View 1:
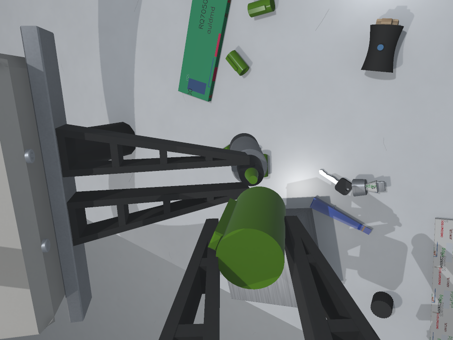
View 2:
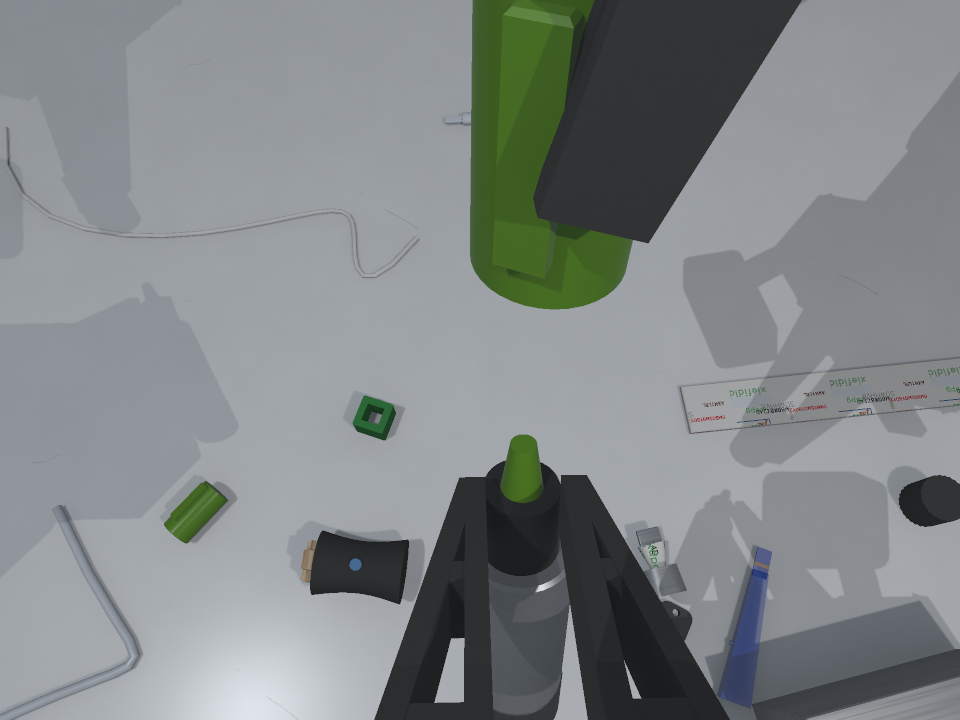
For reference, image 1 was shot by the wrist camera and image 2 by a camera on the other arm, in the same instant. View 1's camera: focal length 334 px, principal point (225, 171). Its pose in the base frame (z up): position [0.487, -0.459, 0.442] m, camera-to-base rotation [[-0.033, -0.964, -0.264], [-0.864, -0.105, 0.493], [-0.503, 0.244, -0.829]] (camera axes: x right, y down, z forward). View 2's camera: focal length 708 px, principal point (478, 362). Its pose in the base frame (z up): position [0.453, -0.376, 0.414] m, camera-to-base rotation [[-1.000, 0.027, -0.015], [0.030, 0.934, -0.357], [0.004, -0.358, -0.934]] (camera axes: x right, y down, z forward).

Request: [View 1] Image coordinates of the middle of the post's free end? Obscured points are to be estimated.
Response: (253, 179)
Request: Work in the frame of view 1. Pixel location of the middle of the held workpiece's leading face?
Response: (259, 210)
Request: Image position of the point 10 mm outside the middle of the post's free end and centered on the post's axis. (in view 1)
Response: (255, 187)
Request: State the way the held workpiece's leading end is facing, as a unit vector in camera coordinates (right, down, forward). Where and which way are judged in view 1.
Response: [0.18, -0.29, 0.94]
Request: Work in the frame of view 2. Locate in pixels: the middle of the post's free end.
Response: (523, 443)
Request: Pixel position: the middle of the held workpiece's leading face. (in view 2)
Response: (547, 255)
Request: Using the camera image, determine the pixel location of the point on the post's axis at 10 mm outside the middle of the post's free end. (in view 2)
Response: (525, 388)
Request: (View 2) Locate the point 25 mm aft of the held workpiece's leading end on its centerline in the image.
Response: (575, 27)
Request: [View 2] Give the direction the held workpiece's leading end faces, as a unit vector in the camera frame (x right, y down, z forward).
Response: [-0.02, 0.65, 0.76]
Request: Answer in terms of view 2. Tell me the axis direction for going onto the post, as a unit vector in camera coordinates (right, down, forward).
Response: [0.01, 0.78, 0.63]
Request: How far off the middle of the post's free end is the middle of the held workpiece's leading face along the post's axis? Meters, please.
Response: 0.0293 m
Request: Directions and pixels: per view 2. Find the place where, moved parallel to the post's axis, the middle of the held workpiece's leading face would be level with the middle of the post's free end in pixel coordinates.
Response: (537, 443)
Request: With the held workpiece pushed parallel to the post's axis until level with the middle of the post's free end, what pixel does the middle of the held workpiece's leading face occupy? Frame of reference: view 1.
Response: (252, 184)
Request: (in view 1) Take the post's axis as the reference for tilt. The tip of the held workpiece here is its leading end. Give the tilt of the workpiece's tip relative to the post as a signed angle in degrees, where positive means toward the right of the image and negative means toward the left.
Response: +11°
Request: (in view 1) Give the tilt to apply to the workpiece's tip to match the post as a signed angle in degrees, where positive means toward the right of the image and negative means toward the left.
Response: -11°
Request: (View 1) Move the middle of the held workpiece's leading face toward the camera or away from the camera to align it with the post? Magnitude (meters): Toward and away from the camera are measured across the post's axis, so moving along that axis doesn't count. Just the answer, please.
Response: toward, 0.0018 m
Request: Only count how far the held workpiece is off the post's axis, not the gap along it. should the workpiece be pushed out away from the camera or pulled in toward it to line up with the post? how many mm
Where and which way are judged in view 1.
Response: pulled in toward the camera, 1.8 mm
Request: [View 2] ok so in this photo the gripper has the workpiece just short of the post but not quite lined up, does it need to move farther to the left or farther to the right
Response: farther to the left
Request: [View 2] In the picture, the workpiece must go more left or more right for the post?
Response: More left
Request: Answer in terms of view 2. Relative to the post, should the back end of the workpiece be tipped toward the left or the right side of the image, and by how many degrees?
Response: Toward the left side, 3 degrees
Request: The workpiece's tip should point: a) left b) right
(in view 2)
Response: b
